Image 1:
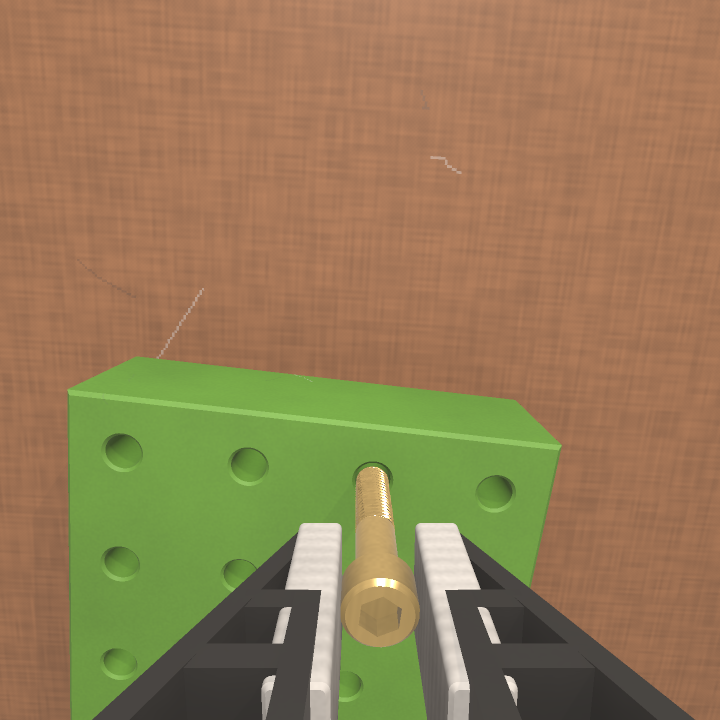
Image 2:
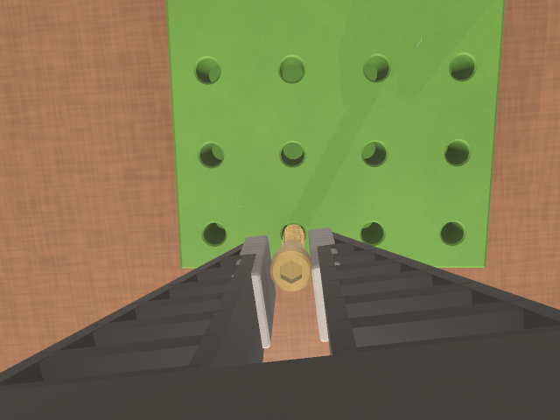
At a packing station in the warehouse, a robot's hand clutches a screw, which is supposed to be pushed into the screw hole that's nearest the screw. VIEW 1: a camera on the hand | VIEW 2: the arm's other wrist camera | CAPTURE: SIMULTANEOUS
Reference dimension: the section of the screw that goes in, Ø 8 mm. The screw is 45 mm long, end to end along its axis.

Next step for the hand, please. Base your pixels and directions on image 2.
It's lined up and straight, so guide it straight in.
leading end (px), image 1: (372, 480)
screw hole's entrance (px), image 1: (372, 480)
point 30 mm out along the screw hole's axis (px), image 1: (376, 555)
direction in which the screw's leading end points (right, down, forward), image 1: [0.00, -0.22, 0.98]
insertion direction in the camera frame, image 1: [0.00, -0.22, 0.98]
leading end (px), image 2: (293, 233)
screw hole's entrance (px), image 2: (293, 233)
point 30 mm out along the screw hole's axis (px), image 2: (292, 256)
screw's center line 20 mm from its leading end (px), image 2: (292, 248)
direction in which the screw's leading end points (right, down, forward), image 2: [0.03, -0.20, 0.98]
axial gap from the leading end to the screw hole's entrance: 0.2 mm
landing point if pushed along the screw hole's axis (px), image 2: (293, 233)
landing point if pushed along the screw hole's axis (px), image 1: (372, 480)
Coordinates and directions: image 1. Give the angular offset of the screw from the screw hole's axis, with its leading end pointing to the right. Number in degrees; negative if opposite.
0
